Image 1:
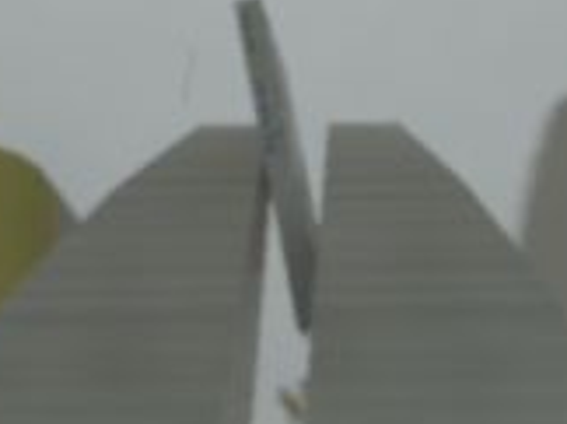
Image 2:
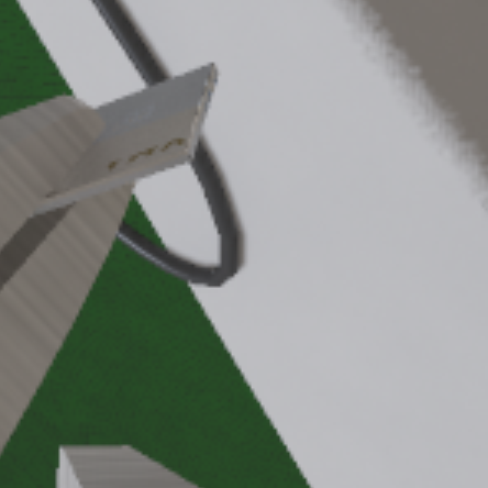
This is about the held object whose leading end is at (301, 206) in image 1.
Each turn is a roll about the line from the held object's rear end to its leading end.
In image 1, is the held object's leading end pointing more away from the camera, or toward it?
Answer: away

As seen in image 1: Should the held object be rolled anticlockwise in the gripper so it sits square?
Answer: no
